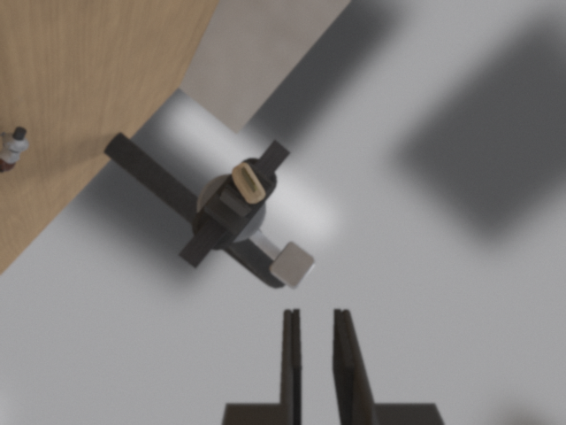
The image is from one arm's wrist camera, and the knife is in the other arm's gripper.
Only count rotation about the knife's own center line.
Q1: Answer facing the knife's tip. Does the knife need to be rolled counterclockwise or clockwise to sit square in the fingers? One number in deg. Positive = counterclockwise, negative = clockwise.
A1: 19
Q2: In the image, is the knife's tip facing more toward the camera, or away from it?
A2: Toward
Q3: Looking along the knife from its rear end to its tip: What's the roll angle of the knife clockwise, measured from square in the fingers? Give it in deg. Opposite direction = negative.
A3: -19
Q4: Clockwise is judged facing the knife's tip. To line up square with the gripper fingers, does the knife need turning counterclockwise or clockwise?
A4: Counterclockwise
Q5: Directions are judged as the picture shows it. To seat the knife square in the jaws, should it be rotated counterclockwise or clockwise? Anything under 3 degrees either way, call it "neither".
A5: Counterclockwise
